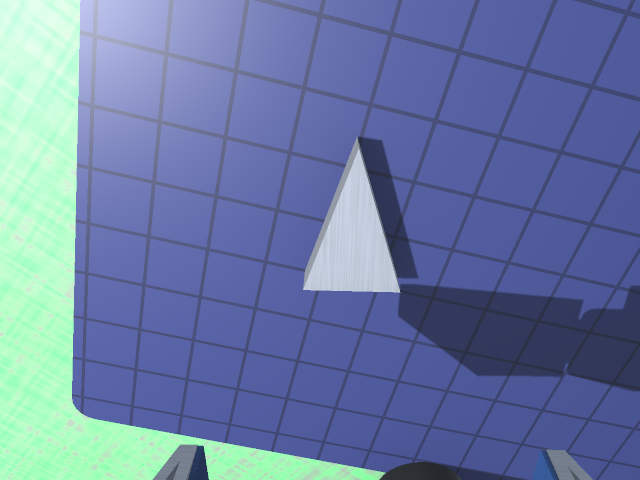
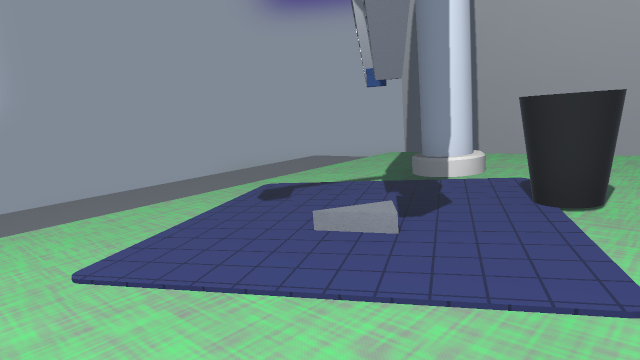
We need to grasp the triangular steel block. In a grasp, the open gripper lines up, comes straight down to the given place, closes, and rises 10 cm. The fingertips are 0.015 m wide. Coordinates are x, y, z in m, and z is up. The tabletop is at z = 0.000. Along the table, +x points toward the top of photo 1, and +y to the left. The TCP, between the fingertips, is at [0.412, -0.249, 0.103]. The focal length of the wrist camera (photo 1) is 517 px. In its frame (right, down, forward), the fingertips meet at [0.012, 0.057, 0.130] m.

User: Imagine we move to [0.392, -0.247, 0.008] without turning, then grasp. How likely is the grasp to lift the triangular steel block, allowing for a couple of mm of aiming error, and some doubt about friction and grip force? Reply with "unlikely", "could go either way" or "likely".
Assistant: unlikely

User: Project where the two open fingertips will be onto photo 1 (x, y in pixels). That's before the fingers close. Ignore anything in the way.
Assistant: [253, 310] and [443, 312]

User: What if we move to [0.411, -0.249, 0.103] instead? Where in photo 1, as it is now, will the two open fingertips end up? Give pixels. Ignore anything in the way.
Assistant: [207, 468] and [533, 473]

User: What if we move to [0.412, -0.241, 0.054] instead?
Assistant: [213, 342] and [458, 345]

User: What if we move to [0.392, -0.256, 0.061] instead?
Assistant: [259, 401] and [502, 404]

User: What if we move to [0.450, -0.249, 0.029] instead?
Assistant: [241, 208] and [481, 209]
